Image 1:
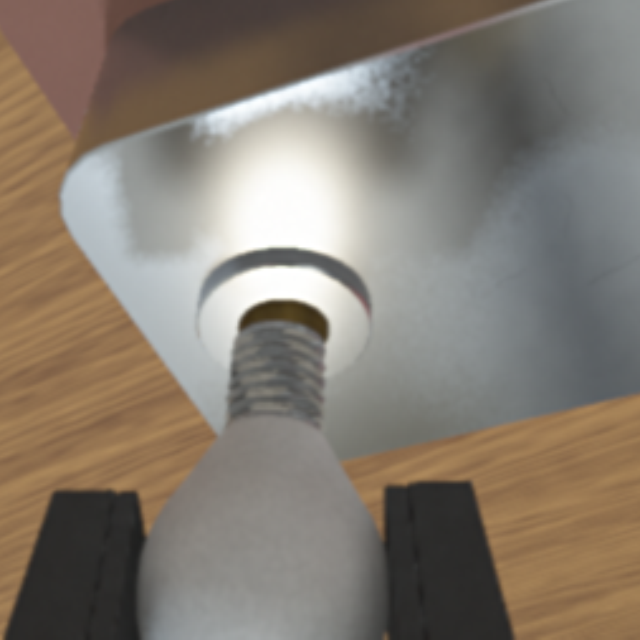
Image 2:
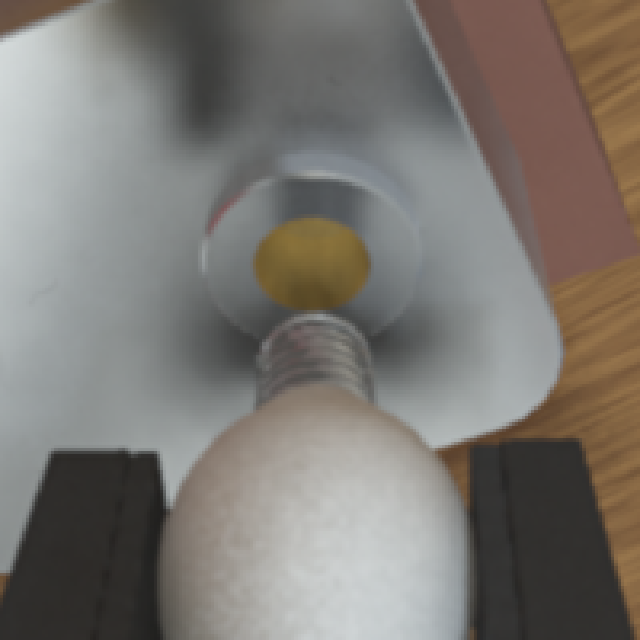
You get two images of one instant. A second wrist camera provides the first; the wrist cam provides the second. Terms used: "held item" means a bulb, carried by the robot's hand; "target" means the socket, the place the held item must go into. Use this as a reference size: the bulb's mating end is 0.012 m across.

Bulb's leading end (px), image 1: [279, 344]
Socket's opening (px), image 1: [283, 329]
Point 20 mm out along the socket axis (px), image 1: [279, 466]
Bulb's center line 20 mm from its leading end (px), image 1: [268, 512]
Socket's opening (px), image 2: [312, 265]
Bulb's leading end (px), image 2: [314, 361]
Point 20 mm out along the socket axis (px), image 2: [307, 414]
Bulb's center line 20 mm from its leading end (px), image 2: [317, 503]
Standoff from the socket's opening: 7.5 mm
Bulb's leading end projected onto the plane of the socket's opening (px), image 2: [315, 309]
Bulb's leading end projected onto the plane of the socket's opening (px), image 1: [281, 298]
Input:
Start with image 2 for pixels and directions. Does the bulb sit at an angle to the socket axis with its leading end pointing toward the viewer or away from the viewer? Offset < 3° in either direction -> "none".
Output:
Away
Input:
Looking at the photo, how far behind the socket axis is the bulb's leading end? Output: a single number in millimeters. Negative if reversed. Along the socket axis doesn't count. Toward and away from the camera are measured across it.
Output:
6.0
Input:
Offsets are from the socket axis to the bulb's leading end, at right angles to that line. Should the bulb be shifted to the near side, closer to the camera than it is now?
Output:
Yes
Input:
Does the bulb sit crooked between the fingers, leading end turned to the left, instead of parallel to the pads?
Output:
Yes
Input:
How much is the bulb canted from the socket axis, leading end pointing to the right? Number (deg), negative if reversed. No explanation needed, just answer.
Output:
-1
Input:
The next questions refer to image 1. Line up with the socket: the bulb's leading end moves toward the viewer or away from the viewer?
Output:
Away
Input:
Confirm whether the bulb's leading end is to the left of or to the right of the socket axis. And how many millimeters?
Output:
0.5 mm left
